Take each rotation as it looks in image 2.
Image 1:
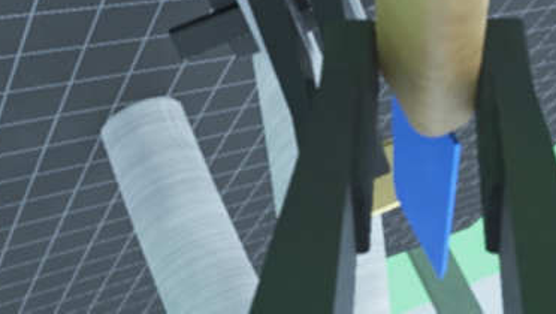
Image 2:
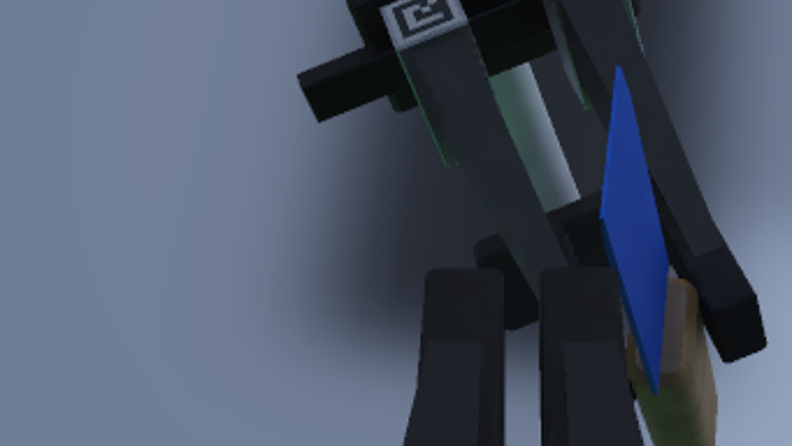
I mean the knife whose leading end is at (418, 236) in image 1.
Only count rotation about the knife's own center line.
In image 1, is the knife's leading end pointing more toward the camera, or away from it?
Away
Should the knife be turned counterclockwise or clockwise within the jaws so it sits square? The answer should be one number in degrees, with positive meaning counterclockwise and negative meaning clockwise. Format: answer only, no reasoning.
28
